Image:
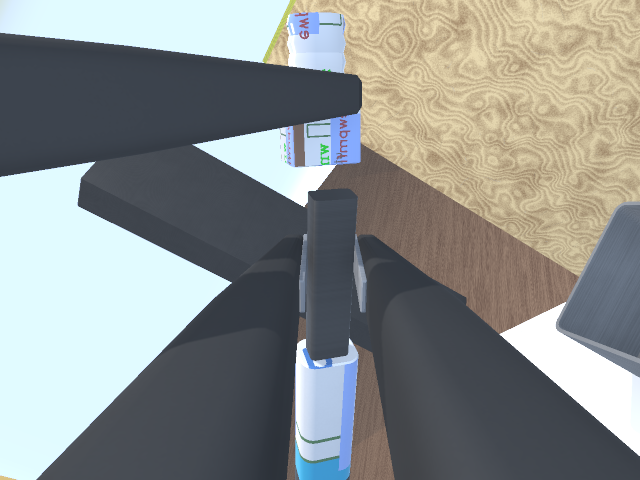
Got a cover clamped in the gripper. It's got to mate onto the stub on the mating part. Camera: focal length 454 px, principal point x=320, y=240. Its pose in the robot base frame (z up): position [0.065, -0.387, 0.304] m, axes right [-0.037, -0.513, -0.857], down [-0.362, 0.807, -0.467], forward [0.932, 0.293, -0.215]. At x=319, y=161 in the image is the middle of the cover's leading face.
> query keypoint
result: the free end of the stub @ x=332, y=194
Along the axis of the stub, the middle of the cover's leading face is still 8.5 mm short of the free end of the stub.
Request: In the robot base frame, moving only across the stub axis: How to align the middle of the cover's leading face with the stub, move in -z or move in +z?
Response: -z
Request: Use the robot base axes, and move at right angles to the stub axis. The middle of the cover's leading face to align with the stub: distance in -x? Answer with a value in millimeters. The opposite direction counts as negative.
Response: +8.4
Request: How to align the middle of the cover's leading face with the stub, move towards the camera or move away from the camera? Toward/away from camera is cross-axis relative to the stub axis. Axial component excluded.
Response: towards
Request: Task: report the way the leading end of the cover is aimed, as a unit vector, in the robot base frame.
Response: [-0.05, 0.84, -0.53]
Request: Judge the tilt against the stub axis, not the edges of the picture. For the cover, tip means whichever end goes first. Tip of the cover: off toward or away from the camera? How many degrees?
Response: Toward, 7°
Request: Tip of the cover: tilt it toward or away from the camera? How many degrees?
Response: Away, 7°
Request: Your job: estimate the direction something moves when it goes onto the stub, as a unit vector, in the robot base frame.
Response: [0.07, 0.87, -0.49]
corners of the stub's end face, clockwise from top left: x=306, y=190, x=348, y=188, x=359, y=198, x=314, y=201
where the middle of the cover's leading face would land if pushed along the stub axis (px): x=319, y=186
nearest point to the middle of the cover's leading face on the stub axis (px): x=333, y=168
